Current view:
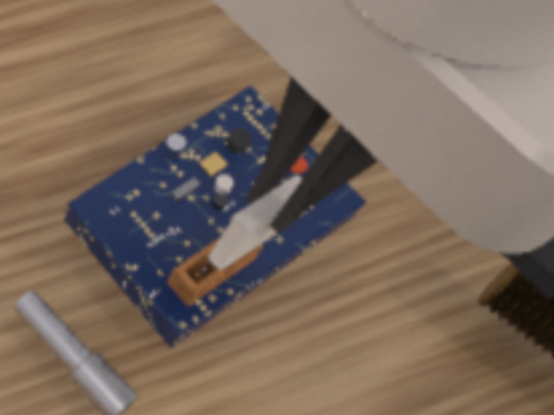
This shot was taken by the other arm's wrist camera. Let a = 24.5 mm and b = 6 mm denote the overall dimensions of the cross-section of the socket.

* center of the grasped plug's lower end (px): (241, 245)
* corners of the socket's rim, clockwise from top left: (183, 270), (241, 230), (254, 244), (196, 284)
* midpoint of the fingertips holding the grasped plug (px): (267, 213)
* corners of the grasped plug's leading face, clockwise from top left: (207, 257), (263, 221), (275, 234), (219, 271)
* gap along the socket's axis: 11.9 mm
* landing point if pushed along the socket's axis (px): (231, 261)
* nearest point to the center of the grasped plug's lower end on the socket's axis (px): (229, 241)
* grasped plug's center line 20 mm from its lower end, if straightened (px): (261, 215)
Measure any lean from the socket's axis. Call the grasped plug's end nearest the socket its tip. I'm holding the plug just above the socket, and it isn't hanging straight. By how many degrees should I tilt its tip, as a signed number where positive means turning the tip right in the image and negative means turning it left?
5°
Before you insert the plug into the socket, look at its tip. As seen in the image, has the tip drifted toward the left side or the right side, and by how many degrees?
The left side, 5 degrees
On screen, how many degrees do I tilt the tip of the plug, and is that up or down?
5°, up
